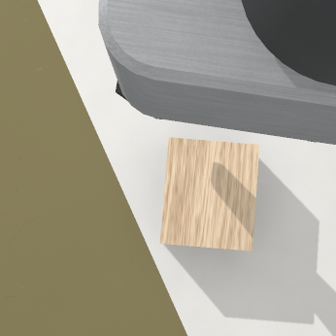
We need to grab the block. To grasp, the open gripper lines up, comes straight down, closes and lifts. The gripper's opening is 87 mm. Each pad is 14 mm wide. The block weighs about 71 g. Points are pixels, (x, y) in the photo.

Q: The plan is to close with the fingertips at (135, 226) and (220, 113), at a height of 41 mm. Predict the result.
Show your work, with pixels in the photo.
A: Way in: clear.
Between the pads: nothing. They close 11 mm short of it.
Answer: The fingers miss it, and close on air.
